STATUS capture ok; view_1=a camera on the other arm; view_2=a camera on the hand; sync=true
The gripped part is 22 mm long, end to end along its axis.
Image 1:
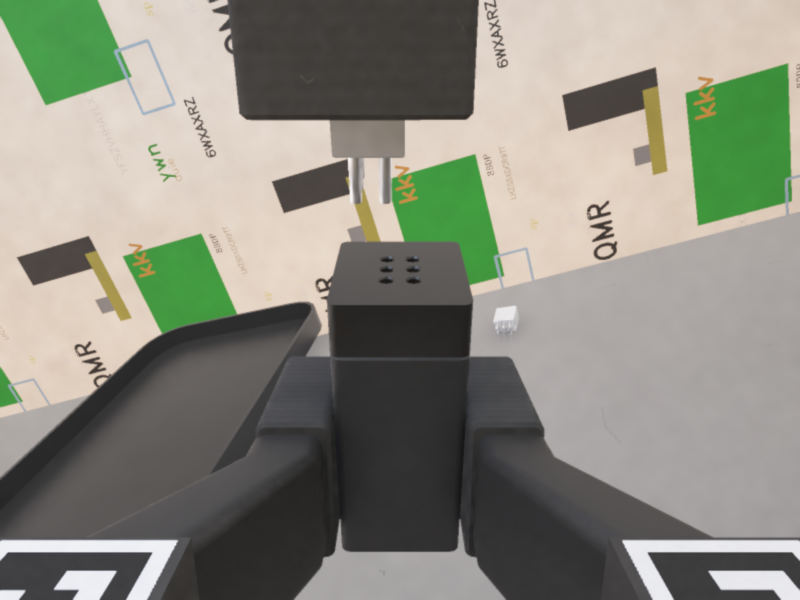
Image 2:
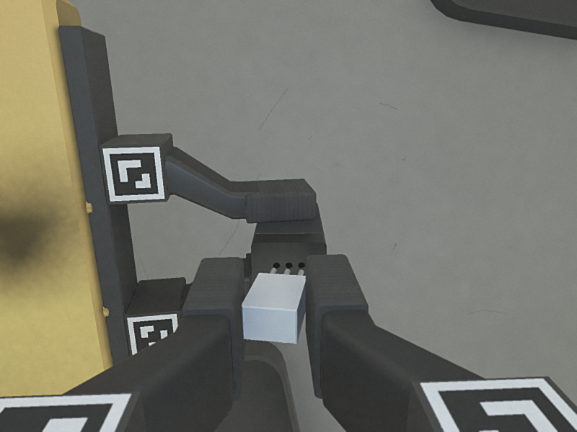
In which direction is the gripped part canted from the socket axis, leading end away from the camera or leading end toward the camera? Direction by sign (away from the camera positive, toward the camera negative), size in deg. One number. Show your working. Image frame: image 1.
Leading end at [372, 189]
10 mm back along its center line: [369, 108]
If it were straight, that would be at [370, 105]
The difference has a component of 2.1 px toward the camera
At about 1.31 px/mm, that's 2.1 / 1.31 = 1.6 mm
Its rear end leans asin(1.6 / 10) = 9° that way, so its leading end points away from the camera
=> +9
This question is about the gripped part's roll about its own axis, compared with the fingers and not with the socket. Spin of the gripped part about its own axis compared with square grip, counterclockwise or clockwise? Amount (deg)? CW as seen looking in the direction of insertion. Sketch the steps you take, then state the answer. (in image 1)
Across its leading end, its midline runs from [354, 189] to [389, 189]
Square in the fingers, that would run from [354, 189] to [389, 189]
So it's rolled about 0°
=> 0°
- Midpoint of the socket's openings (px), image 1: [400, 269]
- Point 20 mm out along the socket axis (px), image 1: [400, 113]
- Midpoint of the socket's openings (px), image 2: [289, 271]
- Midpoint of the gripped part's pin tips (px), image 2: [287, 277]
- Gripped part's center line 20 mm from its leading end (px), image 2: [271, 319]
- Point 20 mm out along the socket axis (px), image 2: [288, 307]
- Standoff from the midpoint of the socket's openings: 11.0 mm
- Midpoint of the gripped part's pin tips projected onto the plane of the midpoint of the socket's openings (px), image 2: [288, 260]
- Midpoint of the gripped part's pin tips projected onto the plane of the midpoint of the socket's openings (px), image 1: [373, 270]
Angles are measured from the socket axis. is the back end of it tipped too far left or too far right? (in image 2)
left
